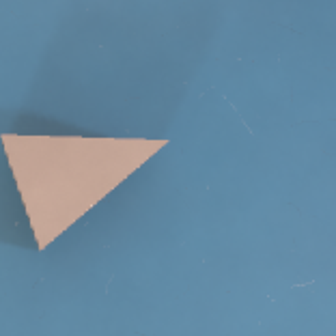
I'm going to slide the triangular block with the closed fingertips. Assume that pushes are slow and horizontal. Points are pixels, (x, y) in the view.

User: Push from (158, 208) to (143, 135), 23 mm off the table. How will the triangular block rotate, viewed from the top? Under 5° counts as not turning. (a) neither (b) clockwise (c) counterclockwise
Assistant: c
